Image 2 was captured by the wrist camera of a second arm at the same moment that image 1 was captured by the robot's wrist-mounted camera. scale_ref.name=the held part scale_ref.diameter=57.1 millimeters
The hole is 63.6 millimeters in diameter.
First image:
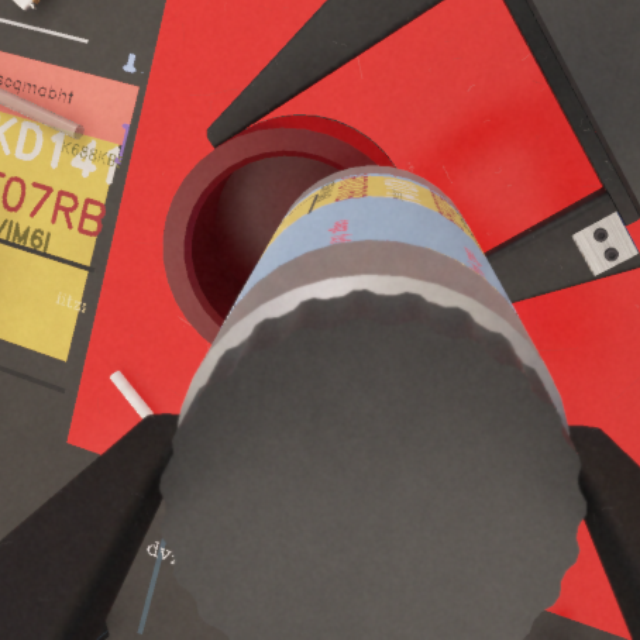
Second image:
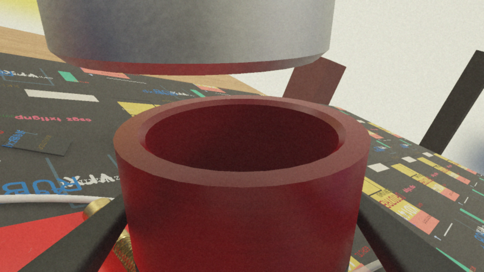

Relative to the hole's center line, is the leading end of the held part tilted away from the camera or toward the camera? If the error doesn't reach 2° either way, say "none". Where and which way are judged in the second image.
none
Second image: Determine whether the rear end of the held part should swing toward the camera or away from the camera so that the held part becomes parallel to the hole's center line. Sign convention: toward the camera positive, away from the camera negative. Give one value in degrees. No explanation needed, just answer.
-1.3
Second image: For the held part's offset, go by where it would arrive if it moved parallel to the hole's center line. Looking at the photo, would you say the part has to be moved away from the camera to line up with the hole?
Yes
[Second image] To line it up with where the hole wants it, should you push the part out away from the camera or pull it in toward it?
Push out
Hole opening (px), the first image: (289,257)
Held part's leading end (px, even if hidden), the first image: (373,265)
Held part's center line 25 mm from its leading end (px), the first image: (373,291)
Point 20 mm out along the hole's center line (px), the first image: (281,275)
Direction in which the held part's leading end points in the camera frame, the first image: [0.00, -0.28, 0.96]
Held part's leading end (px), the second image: (197,51)
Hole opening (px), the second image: (241,123)
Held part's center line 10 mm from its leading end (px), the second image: (195,3)
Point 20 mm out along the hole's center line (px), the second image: (241,63)
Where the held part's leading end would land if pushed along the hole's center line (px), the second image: (203,156)
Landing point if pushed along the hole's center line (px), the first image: (374,242)
